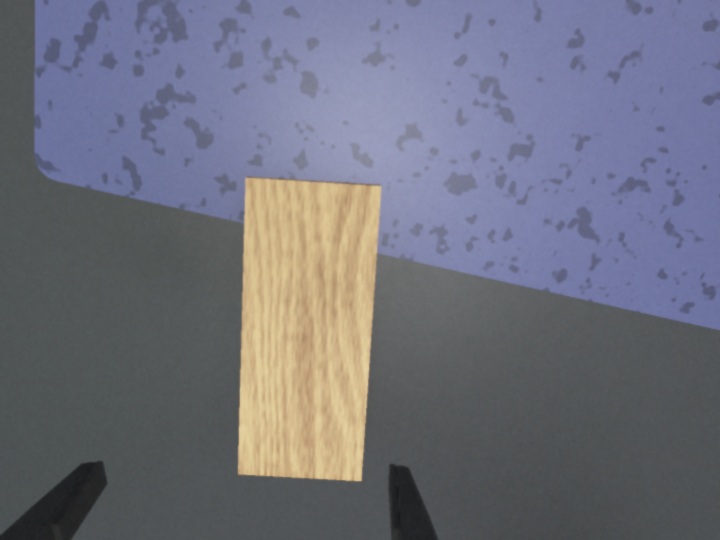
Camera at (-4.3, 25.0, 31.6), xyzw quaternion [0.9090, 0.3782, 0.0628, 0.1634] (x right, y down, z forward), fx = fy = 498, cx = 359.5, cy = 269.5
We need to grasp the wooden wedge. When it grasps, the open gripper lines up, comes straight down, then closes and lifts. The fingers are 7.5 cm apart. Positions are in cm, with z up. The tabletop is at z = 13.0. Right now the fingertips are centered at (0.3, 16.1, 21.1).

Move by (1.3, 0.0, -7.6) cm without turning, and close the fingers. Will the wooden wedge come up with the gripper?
Yes

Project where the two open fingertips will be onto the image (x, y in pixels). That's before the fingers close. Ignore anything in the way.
(221, 357) and (402, 359)

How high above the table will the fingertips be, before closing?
0.6 cm
